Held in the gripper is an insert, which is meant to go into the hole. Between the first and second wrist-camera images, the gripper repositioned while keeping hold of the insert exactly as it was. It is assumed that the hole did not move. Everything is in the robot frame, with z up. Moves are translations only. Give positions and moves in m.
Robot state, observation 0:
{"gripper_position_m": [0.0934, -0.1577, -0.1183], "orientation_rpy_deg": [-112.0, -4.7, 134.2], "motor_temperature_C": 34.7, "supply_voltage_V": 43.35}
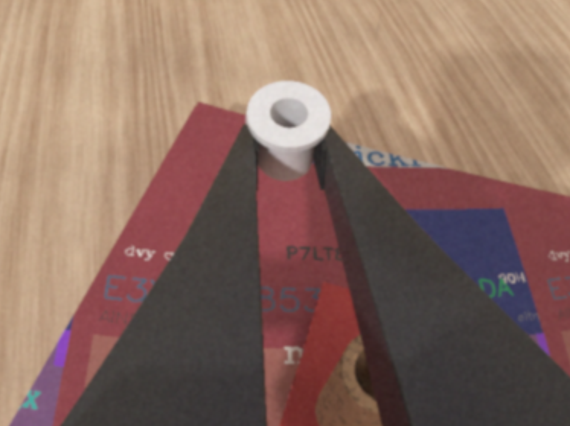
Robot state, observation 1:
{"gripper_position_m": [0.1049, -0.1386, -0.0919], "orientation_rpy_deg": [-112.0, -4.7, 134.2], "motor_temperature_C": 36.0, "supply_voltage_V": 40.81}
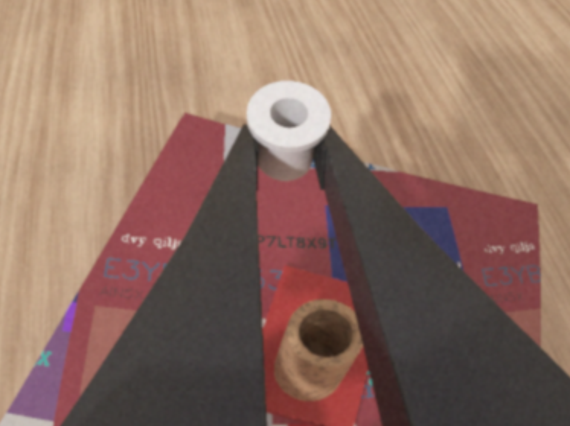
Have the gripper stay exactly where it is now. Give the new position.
[0.1049, -0.1386, -0.0919]
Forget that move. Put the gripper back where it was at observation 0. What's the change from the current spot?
[-0.0115, -0.0191, -0.0264]
